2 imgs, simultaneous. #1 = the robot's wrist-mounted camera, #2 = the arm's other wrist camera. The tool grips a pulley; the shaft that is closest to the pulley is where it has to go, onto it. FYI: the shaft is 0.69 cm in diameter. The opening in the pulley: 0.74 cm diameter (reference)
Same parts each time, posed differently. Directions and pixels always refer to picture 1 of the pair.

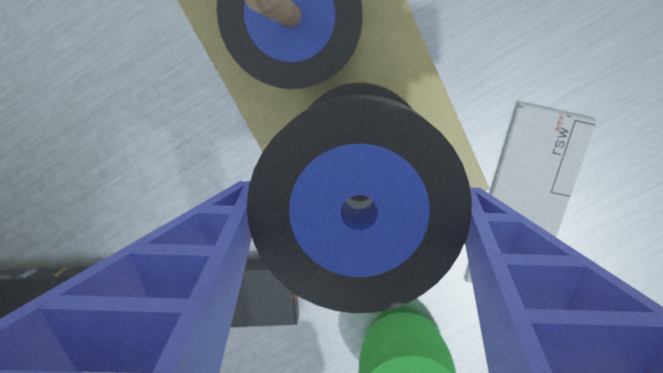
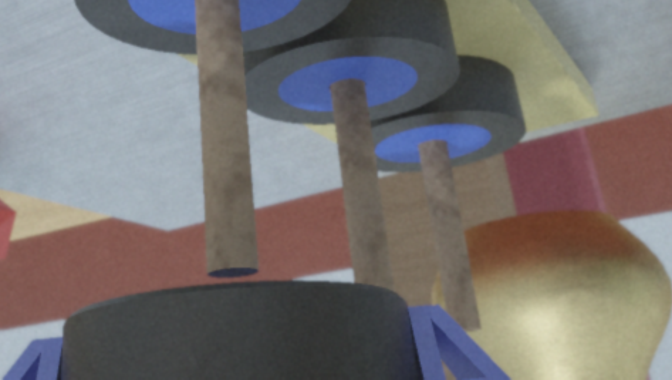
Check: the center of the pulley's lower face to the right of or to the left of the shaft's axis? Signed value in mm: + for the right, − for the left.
-0.1
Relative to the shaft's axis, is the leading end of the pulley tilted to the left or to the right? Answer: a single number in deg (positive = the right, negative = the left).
0
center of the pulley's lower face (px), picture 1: [359, 193]
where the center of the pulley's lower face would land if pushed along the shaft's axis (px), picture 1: [359, 187]
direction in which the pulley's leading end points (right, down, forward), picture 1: [0.00, -0.26, 0.97]

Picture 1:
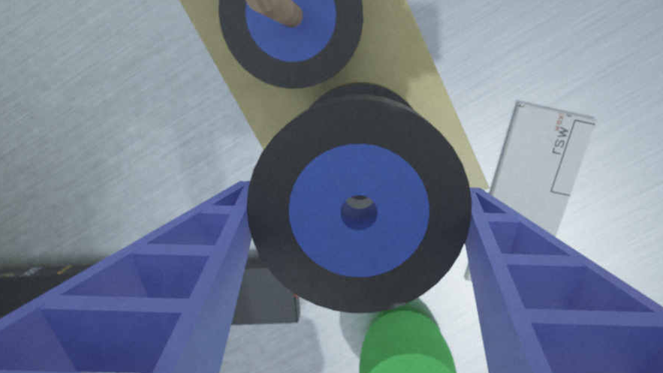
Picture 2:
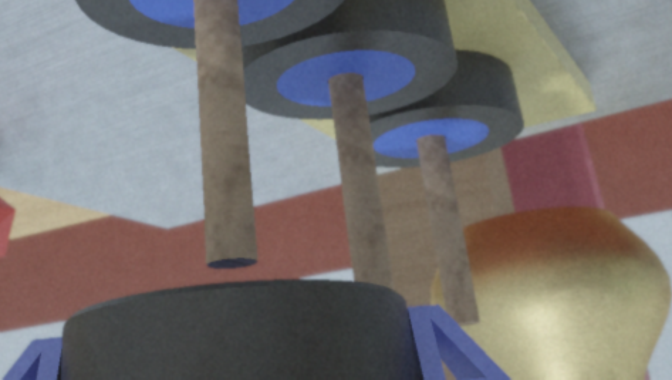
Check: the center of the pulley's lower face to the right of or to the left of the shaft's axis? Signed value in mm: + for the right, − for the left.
0.0
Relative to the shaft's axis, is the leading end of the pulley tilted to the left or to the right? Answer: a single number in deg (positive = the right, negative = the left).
0
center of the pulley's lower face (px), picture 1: [359, 193]
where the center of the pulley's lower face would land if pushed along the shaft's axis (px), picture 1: [359, 186]
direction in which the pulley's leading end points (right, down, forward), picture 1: [0.01, -0.26, 0.97]
